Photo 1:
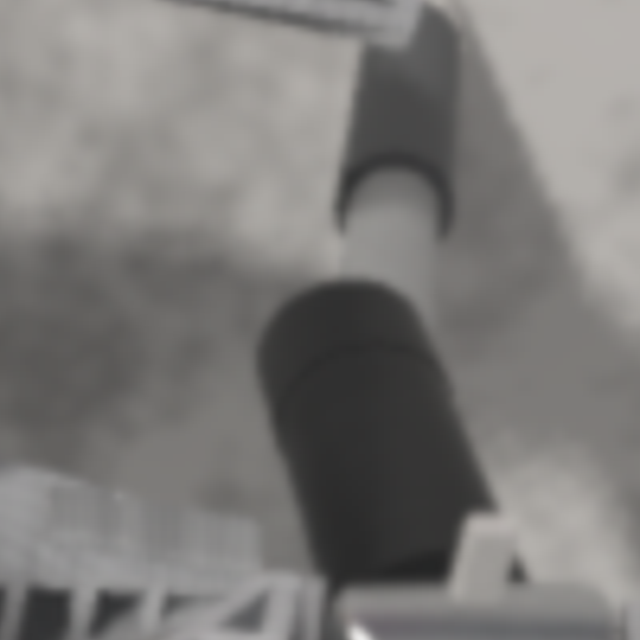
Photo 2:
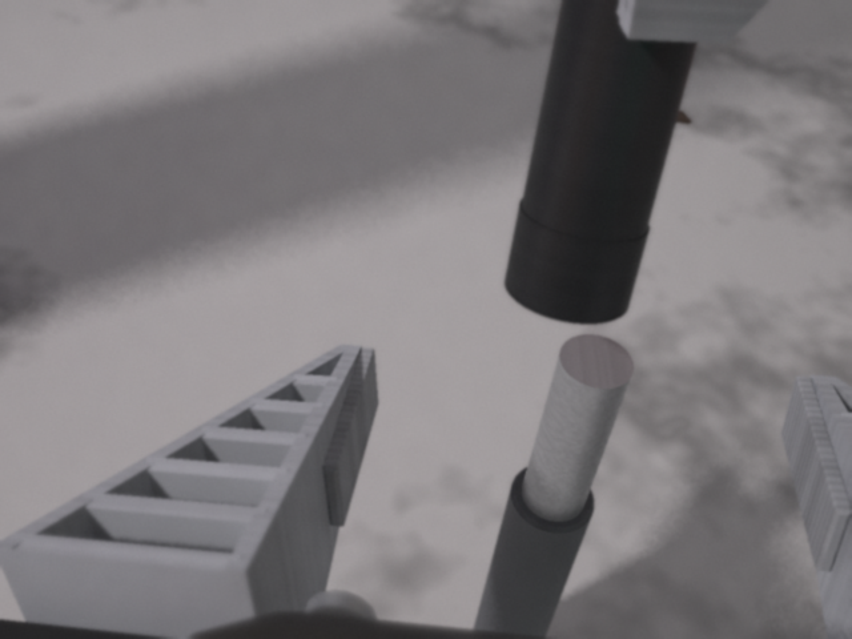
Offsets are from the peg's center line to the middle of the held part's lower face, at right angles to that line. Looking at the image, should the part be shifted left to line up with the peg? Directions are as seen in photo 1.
No

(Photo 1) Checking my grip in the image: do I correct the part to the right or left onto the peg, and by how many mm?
Right, 3.2 mm

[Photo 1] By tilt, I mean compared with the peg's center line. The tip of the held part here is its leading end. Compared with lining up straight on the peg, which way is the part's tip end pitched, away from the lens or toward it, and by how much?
Toward the lens, 3°

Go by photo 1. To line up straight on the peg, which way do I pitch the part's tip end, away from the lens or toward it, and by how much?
Away from the lens, 3°

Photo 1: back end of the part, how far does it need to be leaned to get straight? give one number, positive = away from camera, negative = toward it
-3°

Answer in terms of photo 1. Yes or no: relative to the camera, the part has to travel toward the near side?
No

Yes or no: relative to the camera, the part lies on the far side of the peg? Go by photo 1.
No

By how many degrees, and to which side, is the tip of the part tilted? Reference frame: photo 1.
15° to the left

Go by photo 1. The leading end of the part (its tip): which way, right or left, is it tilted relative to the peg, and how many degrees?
Left, 15°

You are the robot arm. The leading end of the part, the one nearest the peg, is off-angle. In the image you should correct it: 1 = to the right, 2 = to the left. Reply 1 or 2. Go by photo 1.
1
